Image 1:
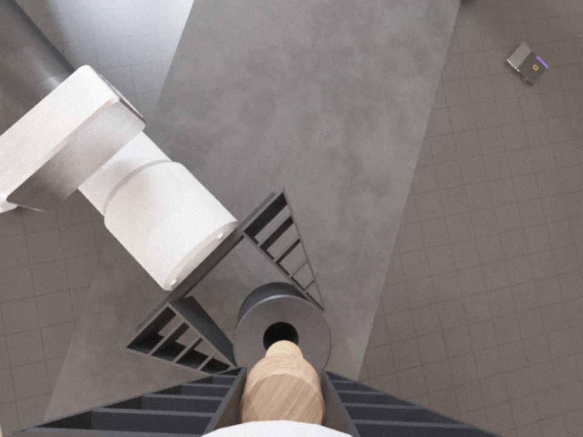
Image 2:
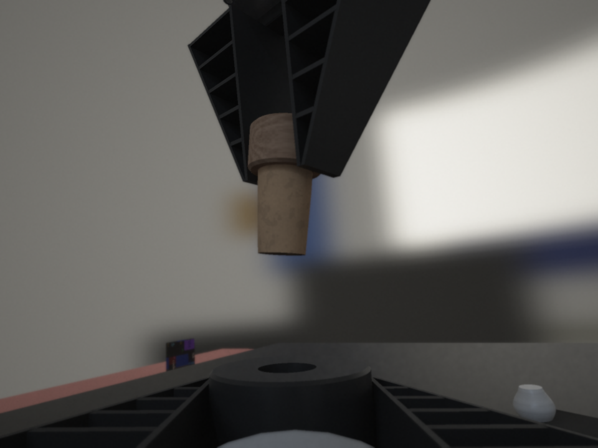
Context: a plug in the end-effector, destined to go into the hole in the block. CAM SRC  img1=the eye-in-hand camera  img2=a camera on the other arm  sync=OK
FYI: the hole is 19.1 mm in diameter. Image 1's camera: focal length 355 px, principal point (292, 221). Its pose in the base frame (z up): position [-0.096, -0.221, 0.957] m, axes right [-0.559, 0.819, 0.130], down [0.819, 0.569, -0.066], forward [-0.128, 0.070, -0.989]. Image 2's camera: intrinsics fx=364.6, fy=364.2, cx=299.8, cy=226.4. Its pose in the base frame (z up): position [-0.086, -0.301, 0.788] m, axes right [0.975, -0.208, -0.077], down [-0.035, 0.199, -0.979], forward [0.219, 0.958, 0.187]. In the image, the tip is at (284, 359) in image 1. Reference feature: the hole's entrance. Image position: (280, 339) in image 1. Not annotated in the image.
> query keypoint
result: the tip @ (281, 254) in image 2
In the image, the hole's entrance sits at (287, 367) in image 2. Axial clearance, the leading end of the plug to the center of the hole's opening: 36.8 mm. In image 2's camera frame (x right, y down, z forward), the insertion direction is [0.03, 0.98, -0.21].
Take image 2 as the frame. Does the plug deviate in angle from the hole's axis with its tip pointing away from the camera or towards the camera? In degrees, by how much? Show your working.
Tip at (281, 254)
30 mm back along its center line: (285, 168)
If it were straight, that would be at (280, 170)
The difference has a component of 2.3 px towards the camera
At about 1.03 px/mm, that's 2.3 / 1.03 = 2.2 mm
Its rear end leans asin(2.2 / 30) = 4° that way, so its tip points away from the camera
Answer: Away, 4°
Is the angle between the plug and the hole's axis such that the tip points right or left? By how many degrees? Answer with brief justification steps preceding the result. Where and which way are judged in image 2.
Tip at (281, 254)
30 mm back along its center line: (285, 168)
If it were straight, that would be at (280, 170)
The difference has a component of 5.6 px right
At about 2.85 px/mm, that's 5.6 / 2.85 = 2.0 mm
Its rear end leans asin(2.0 / 30) = 4° that way, so its tip points left
Answer: Left, 4°
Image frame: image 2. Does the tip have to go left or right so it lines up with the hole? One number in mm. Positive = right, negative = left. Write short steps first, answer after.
Tip at (281, 254), hole at (287, 367)
Gap along the axis ≈ 36.8 mm
Pushed straight in, it lands at (284, 369)
Its miss has a component of 3.2 px left
Scale that way ≈ 3.12 px/mm
Offset = 3.2 / 3.12 = 1.0 mm
Answer: 1.0
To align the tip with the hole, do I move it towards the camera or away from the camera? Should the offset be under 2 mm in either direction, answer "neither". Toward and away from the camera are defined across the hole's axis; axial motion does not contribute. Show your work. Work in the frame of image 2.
Image 2: tip at (281, 254), hole at (287, 367)
Image 1: tip at (284, 359), hole at (280, 339)
Let g be the gap along the axis, d the offset away from image 2's camera, and s the offset to the right in image 2
s ≈ -1.0 mm
In image 2 it looks 35.8 mm out along the axis: 0.99 g + 0.16 d = 35.8
In image 1 it looks 8.3 mm out along the axis: 0.31 g + 0.81 d + 0.51 s = 8.3
Solving: g = 36.7 mm, d = -3.2 mm
Answer: Away
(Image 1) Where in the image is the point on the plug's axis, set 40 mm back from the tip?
(282, 406)
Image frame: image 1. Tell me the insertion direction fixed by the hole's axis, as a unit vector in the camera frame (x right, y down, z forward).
[-0.11, 0.02, 0.99]
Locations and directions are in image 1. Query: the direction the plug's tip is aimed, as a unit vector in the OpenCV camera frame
[-0.01, 0.02, 1.00]
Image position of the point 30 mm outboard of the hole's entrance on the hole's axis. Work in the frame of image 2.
(285, 274)
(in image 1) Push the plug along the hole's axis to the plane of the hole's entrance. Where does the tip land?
(278, 334)
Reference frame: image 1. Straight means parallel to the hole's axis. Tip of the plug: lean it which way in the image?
Left
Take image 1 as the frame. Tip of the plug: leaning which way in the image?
Right
